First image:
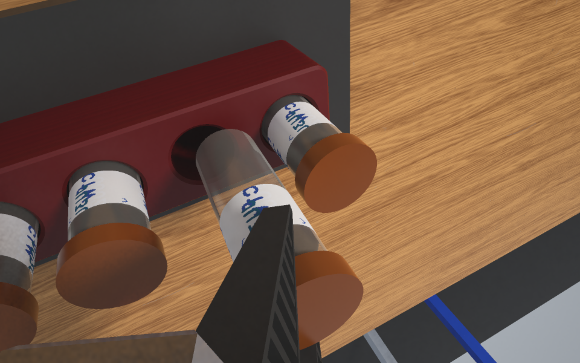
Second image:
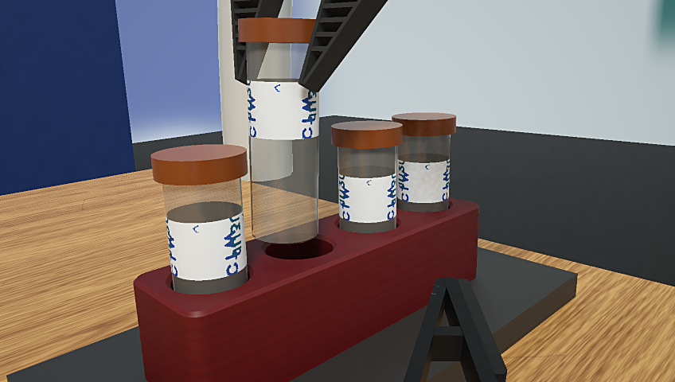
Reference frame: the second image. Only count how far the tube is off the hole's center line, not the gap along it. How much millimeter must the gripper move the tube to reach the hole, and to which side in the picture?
5.2 mm to the right

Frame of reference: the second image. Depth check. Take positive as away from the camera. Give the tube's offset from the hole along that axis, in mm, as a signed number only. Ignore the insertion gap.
-6.0

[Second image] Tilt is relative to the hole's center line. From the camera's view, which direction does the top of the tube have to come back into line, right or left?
Left

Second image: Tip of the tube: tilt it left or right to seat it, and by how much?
Right by 2°

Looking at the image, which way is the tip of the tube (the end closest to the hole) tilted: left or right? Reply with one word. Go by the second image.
left
